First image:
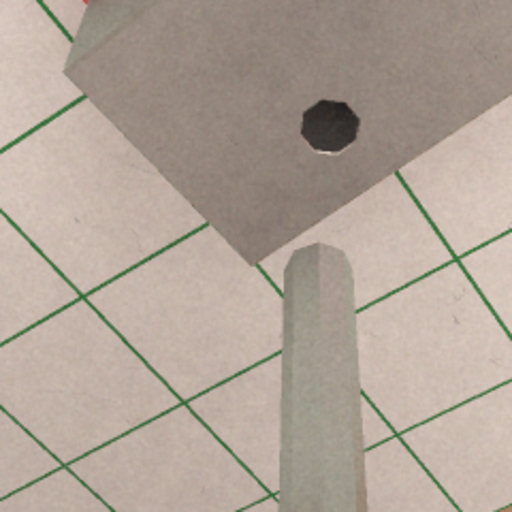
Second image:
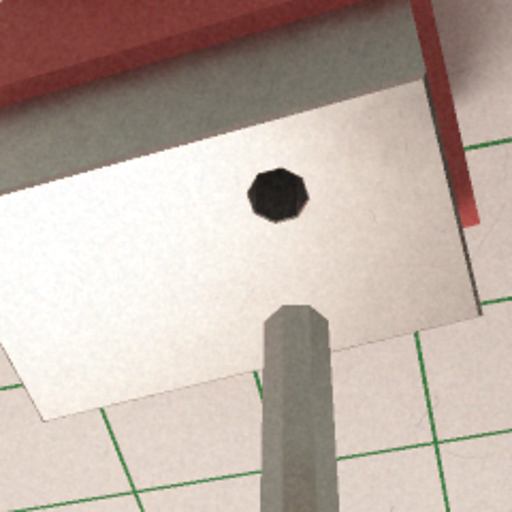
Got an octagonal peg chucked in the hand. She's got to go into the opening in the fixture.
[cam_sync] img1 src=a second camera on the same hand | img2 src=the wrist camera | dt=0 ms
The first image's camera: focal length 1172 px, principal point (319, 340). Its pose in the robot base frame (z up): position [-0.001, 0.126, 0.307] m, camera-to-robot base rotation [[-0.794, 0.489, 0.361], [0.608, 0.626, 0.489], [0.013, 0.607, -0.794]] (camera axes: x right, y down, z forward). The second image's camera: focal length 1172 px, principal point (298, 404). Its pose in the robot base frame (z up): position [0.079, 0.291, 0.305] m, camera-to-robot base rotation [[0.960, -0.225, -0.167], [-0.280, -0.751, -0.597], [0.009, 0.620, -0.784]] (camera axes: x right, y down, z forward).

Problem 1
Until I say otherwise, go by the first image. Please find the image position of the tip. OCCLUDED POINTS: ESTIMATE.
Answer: (318, 269)

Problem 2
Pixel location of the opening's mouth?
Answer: (329, 127)

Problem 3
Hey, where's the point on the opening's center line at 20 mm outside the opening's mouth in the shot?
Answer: (332, 187)

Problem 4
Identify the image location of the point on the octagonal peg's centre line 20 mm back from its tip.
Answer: (320, 357)

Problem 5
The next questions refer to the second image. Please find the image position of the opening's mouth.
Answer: (278, 196)

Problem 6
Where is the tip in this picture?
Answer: (296, 330)

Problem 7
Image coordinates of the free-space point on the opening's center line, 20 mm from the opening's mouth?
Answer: (277, 258)

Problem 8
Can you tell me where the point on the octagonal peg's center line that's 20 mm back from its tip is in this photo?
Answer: (298, 418)

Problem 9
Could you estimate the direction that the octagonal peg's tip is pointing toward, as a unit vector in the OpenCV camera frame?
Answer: [-0.01, -0.61, 0.79]

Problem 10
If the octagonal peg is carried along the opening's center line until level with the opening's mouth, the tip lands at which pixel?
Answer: (294, 193)

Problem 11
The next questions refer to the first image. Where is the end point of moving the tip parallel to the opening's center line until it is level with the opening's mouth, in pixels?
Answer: (315, 135)

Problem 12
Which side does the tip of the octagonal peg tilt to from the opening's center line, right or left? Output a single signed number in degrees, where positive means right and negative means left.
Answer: 0

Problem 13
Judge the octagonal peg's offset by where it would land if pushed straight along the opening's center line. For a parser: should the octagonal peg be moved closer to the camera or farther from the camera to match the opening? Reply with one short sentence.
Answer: It should be moved closer to the camera.

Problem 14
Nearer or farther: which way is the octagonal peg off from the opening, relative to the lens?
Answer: Farther

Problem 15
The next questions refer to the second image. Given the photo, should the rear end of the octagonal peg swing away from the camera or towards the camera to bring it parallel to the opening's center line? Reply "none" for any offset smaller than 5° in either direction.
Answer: none
